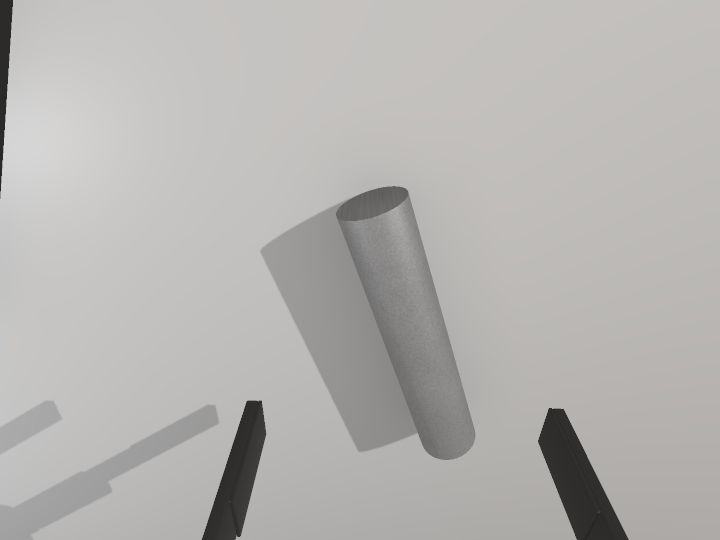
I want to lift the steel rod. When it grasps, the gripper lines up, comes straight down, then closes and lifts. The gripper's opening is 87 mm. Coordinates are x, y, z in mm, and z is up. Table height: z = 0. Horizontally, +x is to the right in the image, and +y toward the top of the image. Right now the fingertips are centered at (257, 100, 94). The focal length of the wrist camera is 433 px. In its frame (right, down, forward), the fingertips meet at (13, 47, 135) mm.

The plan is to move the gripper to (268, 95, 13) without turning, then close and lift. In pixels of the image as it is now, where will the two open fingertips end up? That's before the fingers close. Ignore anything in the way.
(325, 290) and (506, 295)

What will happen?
It swings in the fingers, since they grip too far from its center of mass.
